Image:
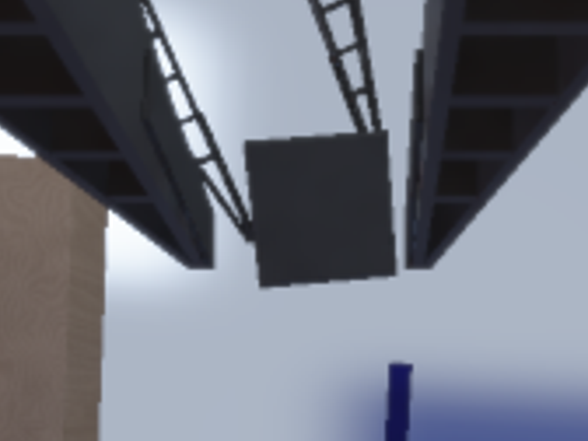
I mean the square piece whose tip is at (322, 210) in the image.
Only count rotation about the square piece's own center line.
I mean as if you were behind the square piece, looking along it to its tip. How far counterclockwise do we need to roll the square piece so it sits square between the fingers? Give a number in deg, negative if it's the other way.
-18
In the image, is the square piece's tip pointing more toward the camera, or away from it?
toward
